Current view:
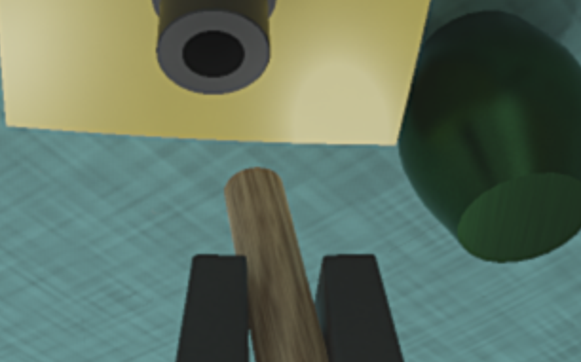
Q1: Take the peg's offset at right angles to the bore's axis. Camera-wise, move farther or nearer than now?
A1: Nearer
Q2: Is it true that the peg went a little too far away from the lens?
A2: Yes
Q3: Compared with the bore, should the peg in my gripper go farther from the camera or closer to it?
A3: It should go closer to the camera.
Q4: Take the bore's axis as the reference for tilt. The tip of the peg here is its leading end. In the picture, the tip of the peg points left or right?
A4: left
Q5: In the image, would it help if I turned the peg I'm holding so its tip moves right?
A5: Yes
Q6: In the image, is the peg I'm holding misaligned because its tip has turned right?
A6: No
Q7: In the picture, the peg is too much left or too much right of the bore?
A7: Too much right
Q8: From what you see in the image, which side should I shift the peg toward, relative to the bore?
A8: The left
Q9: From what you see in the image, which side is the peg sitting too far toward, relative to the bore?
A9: The right
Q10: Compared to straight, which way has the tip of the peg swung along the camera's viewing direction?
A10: Away from the camera
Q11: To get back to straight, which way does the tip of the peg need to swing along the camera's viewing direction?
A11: Toward the camera
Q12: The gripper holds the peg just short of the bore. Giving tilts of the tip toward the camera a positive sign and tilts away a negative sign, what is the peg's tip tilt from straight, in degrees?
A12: -7°
